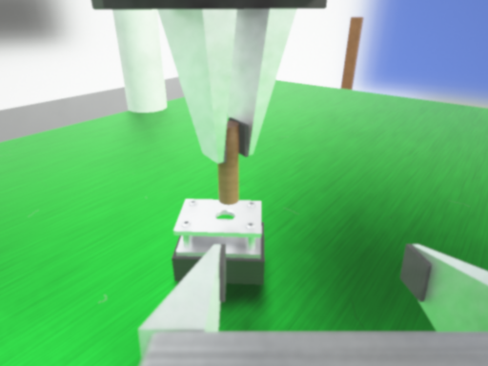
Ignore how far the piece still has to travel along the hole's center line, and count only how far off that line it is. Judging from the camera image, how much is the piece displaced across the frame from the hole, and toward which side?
2.1 mm toward the right
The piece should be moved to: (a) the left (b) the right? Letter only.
a
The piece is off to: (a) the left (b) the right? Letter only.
b
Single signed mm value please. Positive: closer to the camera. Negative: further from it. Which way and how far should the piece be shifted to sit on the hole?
-3.8
